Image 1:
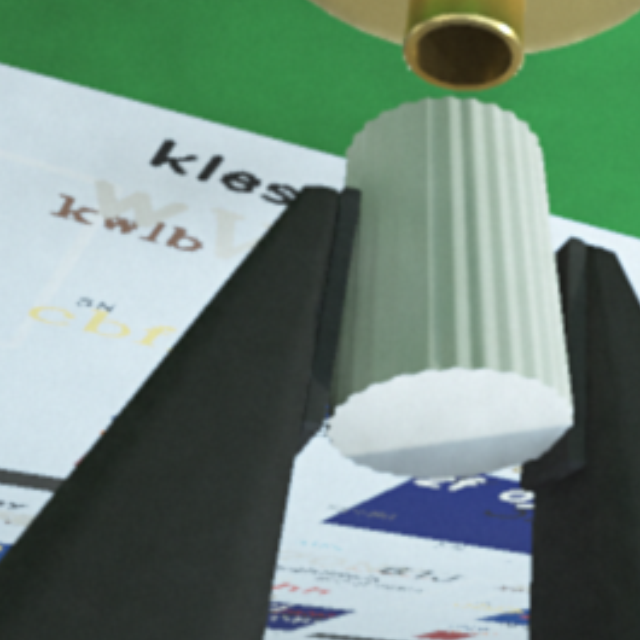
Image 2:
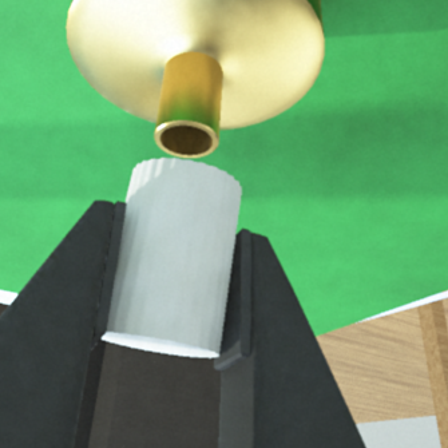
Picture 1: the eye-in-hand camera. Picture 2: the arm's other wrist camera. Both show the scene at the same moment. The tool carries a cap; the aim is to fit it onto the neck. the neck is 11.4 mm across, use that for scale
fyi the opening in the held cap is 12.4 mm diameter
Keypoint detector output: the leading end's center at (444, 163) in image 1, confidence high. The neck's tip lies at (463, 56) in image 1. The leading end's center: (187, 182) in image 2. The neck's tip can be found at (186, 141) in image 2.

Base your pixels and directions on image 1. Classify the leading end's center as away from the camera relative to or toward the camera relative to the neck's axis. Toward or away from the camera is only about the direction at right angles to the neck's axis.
away
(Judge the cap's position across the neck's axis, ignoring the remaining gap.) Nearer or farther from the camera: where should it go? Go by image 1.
nearer
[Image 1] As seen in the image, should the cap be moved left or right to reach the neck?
Right
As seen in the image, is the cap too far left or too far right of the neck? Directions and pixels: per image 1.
Too far left
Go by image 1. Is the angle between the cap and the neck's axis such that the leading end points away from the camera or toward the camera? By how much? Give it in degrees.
7° away
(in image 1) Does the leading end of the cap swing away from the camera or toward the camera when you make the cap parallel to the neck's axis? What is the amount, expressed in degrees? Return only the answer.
7° toward
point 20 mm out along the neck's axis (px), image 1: (449, 249)
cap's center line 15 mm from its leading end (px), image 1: (448, 312)
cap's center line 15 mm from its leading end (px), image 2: (169, 277)
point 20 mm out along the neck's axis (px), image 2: (174, 248)
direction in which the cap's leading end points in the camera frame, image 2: [0.14, -0.86, 0.48]
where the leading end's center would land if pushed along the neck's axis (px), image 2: (192, 131)
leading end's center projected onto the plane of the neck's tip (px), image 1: (452, 75)
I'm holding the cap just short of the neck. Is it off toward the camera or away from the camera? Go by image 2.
It's off toward the camera.
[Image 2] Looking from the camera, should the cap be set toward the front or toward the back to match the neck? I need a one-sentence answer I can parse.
It should be set toward the back.
